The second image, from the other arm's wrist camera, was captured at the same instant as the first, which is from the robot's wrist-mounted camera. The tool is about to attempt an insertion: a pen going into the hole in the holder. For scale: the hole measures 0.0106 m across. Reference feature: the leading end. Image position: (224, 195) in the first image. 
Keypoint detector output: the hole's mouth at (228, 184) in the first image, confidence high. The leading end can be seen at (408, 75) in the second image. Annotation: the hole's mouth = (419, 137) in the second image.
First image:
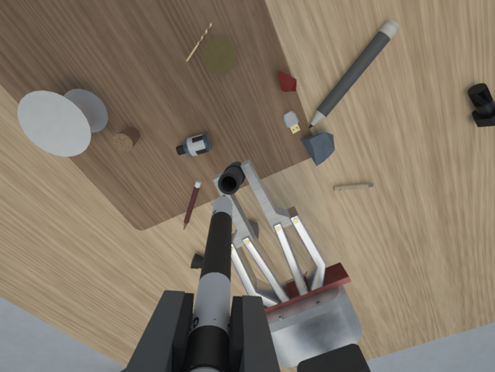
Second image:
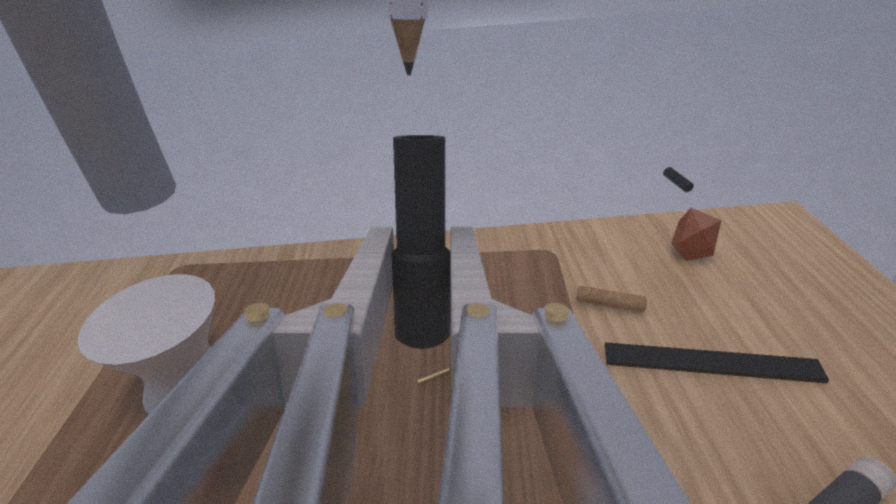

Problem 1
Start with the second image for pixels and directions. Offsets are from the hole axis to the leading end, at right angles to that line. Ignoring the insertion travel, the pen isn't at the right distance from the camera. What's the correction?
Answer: Move it farther from the camera.

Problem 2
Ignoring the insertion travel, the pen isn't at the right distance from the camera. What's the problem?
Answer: It's too close to the camera.

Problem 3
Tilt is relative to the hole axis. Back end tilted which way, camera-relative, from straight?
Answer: Toward the camera.

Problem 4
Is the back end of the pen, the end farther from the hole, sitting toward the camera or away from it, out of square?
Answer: Toward the camera

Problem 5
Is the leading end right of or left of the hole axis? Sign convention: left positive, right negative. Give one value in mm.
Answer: +2.4

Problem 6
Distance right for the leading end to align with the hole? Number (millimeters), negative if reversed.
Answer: +2.4

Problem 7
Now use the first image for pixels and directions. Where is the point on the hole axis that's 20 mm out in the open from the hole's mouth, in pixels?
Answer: (224, 190)

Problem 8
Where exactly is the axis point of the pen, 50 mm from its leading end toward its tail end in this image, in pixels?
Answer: (219, 243)

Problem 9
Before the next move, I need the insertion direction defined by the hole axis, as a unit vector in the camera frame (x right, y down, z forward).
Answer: [0.06, -0.20, 0.98]

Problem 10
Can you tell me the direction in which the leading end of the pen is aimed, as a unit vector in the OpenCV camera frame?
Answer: [-0.05, -0.36, 0.93]

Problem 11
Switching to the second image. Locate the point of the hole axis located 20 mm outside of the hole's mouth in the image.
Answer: (417, 58)

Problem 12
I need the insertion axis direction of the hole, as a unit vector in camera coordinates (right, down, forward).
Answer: [0.00, 0.95, 0.31]

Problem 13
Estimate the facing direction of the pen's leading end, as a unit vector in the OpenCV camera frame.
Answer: [-0.02, 0.87, 0.49]

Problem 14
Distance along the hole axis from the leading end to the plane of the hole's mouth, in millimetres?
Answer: 15.9 mm

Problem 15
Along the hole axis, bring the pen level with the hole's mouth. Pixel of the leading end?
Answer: (410, 138)

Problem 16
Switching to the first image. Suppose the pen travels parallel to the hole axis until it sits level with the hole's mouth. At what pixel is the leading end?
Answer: (227, 189)
